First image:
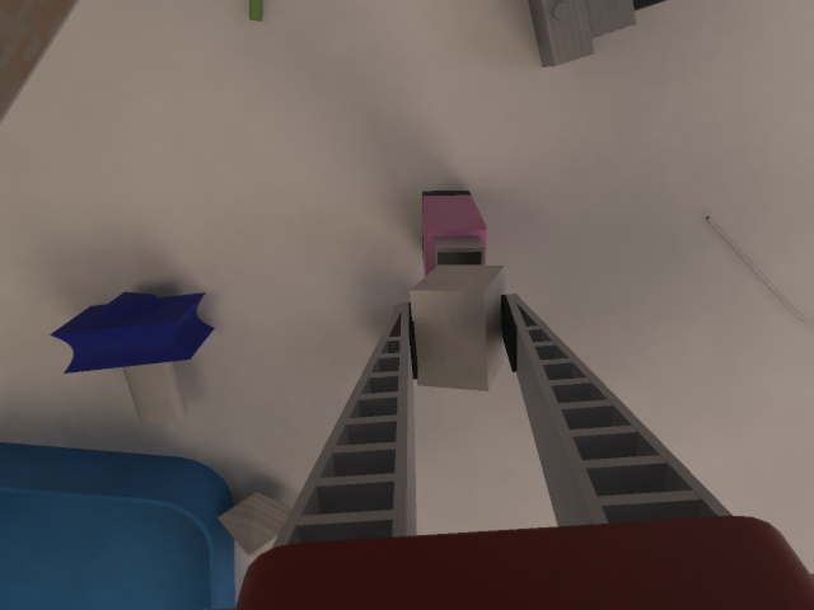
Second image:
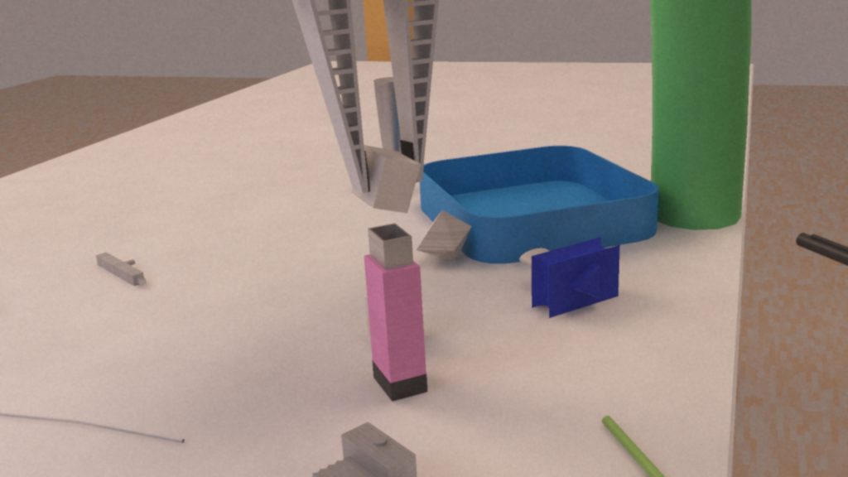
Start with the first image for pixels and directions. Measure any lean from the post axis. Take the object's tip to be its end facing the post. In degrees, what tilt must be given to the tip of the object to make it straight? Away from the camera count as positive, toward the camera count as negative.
-5°

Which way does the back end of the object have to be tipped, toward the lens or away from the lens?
Away from the lens

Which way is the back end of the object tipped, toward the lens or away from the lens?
Toward the lens

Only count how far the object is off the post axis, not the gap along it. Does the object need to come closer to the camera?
Yes.

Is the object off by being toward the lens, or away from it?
Away from the lens, 4 mm.

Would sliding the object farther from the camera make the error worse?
Yes

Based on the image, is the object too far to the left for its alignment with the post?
No

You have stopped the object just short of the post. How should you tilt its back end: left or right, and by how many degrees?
Right, 19°

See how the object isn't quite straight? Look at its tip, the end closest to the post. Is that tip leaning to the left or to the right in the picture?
Right

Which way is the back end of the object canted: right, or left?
It's canted left.

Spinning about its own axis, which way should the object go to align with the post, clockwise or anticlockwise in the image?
It should go clockwise.
